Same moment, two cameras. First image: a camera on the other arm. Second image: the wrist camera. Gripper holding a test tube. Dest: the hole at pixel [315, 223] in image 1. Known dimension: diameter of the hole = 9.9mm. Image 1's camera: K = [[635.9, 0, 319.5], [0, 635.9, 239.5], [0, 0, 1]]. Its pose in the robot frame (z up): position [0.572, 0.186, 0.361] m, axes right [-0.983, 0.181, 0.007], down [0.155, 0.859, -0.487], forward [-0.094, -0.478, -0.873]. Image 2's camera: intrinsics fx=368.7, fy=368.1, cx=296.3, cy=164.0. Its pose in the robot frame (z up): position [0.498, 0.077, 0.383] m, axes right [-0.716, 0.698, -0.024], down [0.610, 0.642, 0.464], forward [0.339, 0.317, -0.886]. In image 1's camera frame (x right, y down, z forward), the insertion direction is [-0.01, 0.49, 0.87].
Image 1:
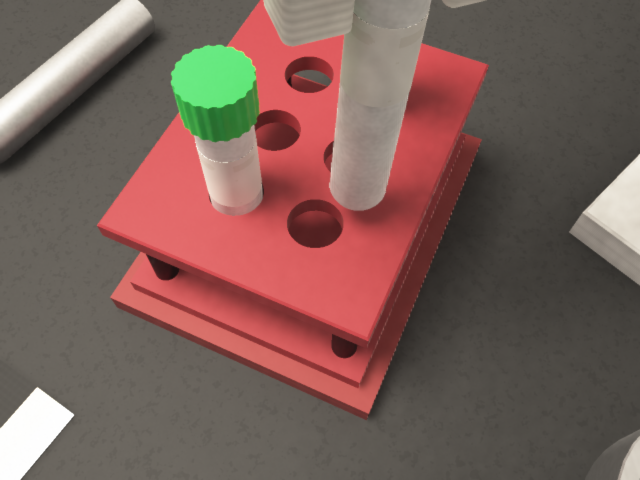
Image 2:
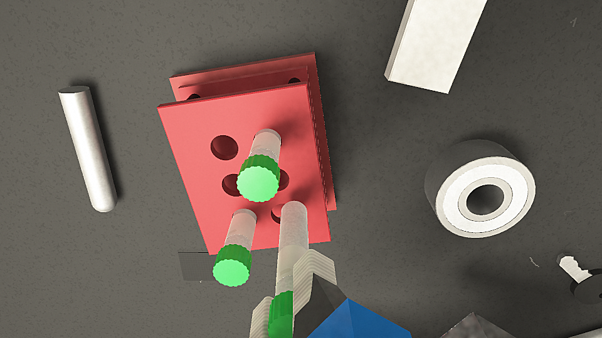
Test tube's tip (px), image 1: [357, 189]
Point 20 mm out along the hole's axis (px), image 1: [315, 153]
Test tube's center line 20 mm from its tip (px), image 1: [370, 108]
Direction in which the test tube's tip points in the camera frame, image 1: [-0.04, 0.50, 0.87]
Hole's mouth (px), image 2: [283, 214]
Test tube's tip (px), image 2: [294, 210]
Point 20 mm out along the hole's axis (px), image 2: [280, 248]
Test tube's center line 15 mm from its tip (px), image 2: [293, 236]
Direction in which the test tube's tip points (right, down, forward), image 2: [0.00, -0.44, 0.90]
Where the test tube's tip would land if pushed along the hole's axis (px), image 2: [294, 200]
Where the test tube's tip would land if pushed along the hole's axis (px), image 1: [355, 209]
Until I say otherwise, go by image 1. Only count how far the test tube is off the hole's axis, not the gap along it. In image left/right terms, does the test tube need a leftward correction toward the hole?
Yes
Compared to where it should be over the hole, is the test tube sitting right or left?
right
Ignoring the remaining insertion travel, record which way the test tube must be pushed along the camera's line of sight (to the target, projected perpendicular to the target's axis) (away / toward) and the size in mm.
Toward, 3 mm
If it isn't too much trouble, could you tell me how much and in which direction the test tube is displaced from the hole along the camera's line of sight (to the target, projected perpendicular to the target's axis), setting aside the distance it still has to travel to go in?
3 mm away from the camera
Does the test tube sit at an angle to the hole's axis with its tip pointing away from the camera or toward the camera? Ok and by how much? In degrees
1° toward
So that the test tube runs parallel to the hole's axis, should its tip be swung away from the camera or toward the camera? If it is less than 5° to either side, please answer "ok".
ok
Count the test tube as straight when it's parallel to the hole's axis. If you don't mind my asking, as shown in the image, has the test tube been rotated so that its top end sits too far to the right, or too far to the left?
Its top end sits 2° too far to the right.
